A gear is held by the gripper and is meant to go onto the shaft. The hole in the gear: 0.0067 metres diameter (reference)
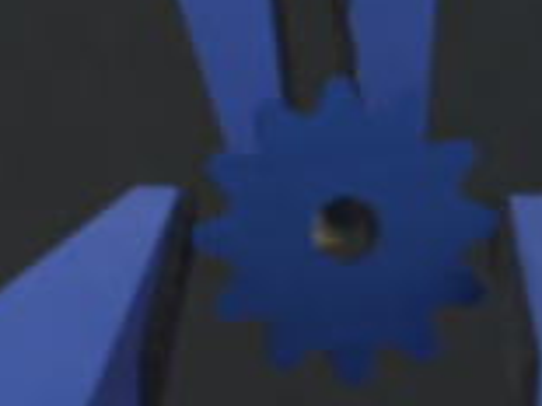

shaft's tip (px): (337, 211)
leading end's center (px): (336, 231)
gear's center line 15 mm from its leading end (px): (346, 229)
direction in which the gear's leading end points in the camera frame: [-0.08, 0.12, 0.99]
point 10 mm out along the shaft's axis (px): (340, 209)
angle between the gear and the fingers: 28°
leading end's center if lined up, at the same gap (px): (338, 211)
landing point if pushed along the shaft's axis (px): (336, 231)
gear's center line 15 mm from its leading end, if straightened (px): (340, 229)

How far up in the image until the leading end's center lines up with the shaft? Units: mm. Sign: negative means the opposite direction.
+2.2

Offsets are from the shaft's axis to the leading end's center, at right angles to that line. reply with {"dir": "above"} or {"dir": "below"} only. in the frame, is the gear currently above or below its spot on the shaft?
{"dir": "below"}

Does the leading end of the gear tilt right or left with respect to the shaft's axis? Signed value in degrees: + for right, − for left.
-2

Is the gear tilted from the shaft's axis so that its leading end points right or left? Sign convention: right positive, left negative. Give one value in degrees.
-2
